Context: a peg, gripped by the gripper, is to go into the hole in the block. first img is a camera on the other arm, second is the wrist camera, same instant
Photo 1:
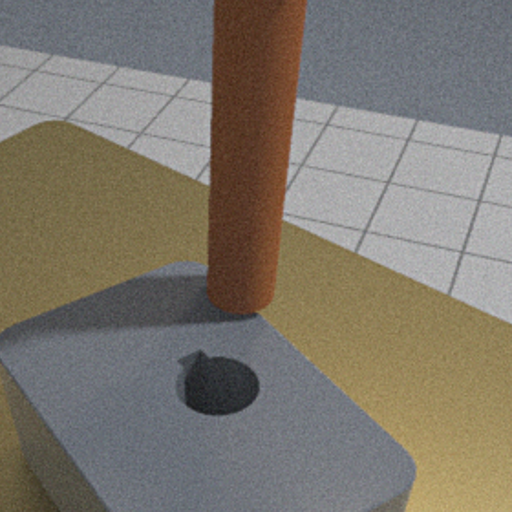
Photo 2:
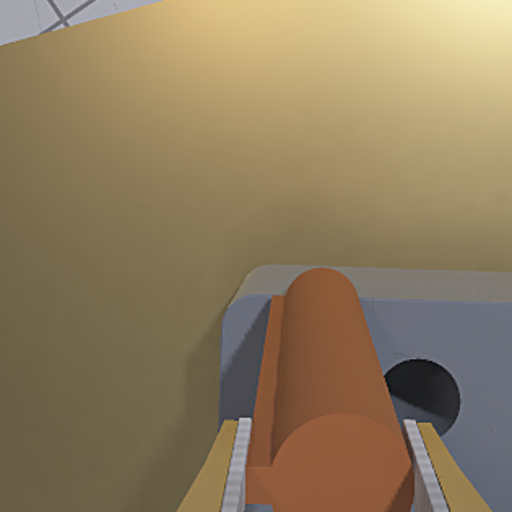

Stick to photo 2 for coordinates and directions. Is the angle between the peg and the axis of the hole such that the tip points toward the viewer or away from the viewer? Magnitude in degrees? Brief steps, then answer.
Tip at [321, 305]
50 mm back along its center line: [327, 360]
If it were straight, that would be at [316, 360]
The difference has a component of 2.3 px away from the viewer
At about 4.62 px/mm, that's 2.3 / 4.62 = 0.5 mm
Its tail end leans asin(0.5 / 50) = 1° that way, so its tip points toward the viewer
Final answer: Toward, 1°
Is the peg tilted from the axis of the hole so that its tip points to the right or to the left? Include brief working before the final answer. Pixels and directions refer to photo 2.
Tip at [321, 305]
50 mm back along its center line: [327, 360]
If it were straight, that would be at [316, 360]
The difference has a component of 11.4 px to the right
At about 4.62 px/mm, that's 11.4 / 4.62 = 2.5 mm
Its tail end leans asin(2.5 / 50) = 3° that way, so its tip points to the left
Final answer: Left
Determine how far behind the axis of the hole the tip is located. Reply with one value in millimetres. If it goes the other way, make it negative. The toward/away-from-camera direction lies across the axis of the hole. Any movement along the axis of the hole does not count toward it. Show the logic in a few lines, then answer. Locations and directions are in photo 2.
Photo 2: tip at [321, 305], hole at [418, 400]
Photo 1: tip at [240, 291], hole at [217, 385]
Let g be the gap along the axis, d the offset away from photo 2's camera, and s the offset to the right in photo 2
s ≈ -23.4 mm
In photo 2 it looks -30.6 mm out along the axis: 0.35 g + 0.93 d + 0.13 s = -30.6
In photo 1 it looks 28.8 mm out along the axis: 0.72 g - 0.47 d - 0.51 s = 28.8
Solving: g = 3.3 mm, d = -30.9 mm
Final answer: -30.9
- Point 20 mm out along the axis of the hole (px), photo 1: [217, 329]
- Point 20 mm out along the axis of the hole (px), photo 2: [425, 428]
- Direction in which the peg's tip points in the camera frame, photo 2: [-0.02, -0.01, 1.00]
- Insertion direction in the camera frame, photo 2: [0.03, -0.01, 1.00]
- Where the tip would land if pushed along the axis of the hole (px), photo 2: [321, 302]
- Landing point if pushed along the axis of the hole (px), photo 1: [240, 299]
